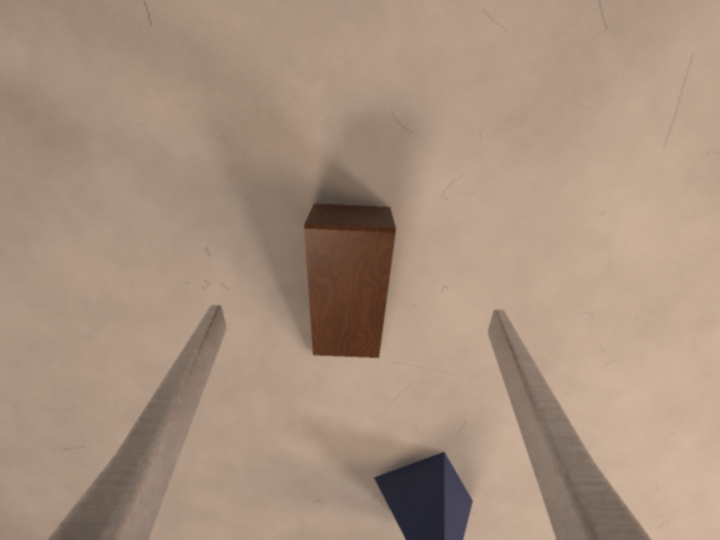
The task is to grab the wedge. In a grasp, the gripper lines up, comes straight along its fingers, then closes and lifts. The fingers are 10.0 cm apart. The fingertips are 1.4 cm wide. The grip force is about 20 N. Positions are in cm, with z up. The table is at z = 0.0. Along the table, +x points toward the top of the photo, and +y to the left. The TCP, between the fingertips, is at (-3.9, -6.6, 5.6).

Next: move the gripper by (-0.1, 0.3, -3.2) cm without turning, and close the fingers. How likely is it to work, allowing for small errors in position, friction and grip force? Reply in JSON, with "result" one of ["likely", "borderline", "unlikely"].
{"result": "borderline"}
